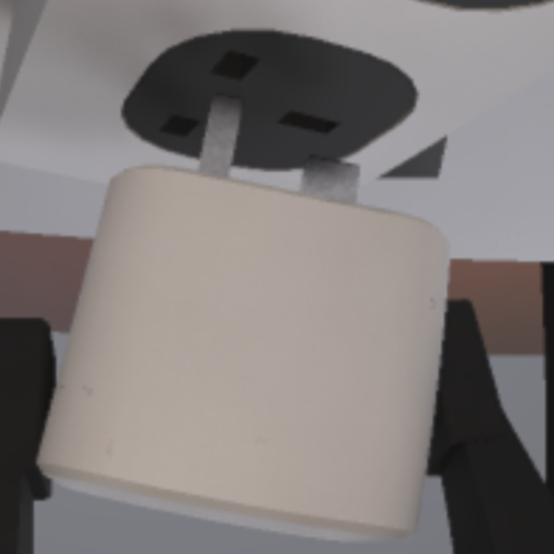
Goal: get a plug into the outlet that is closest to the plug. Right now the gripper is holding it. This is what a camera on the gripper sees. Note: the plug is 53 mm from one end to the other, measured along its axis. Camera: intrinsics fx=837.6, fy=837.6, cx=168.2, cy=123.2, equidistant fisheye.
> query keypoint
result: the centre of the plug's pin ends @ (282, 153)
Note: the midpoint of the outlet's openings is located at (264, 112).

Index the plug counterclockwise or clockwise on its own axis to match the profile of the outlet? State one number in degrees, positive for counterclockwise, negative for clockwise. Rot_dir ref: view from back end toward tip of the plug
-17
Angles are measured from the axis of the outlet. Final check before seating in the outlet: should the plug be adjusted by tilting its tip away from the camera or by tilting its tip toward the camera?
It should be adjusted by tilting its tip 4° toward the camera.
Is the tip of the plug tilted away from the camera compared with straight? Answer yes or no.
yes
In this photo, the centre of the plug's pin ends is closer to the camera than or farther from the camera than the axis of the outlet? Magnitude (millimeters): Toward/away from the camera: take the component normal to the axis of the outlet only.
2 mm farther
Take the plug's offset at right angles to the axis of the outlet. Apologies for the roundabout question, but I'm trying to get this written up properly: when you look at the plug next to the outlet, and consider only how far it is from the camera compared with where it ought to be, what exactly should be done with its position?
Move it closer to the camera
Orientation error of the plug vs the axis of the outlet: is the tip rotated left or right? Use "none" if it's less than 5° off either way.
Right
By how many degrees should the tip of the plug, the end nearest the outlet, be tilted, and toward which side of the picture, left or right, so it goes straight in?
7° to the left
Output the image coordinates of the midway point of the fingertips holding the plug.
(232, 335)
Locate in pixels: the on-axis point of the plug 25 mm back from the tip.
(254, 315)
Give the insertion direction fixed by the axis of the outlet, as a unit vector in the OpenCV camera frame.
[0.08, -0.91, 0.42]
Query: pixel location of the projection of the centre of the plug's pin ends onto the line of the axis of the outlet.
(262, 148)
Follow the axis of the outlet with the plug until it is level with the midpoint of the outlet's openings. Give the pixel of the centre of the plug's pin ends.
(283, 118)
